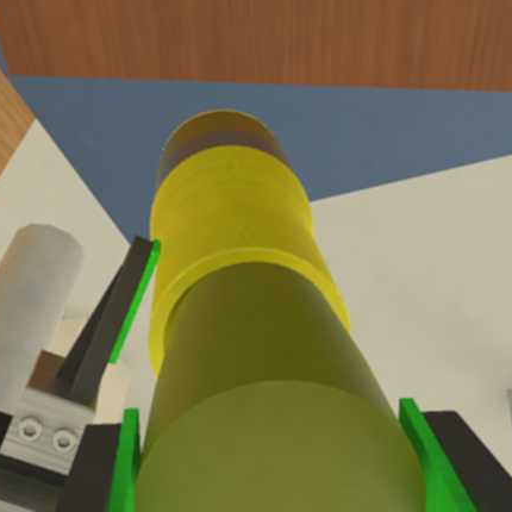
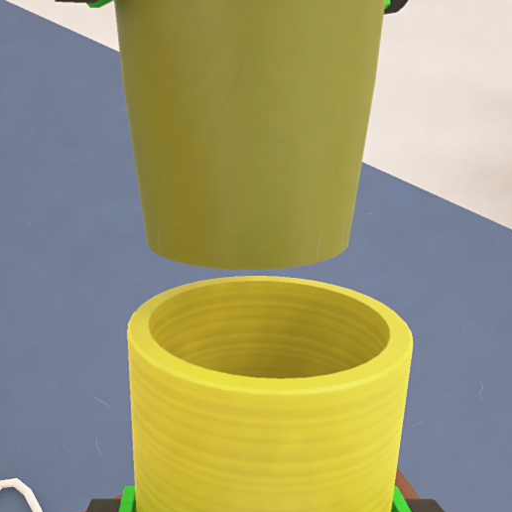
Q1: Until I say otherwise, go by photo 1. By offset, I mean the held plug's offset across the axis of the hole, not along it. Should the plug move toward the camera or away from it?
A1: away
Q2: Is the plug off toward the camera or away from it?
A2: toward
